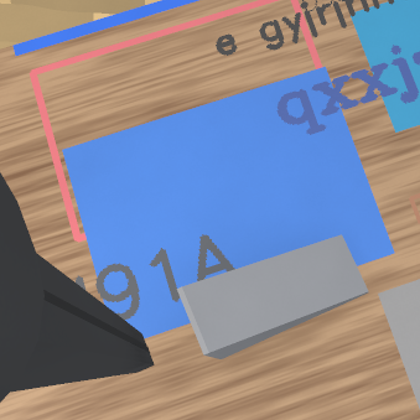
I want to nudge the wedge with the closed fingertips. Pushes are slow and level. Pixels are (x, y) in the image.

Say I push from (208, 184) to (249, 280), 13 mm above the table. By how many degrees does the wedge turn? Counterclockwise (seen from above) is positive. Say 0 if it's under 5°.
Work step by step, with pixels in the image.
In the image, it goes mostly down.
The center of mass is at (259, 301).
The push's line passes through the center of mass.
Pushing down, through the center of mass, slides it with almost no turn.
Answer: 0
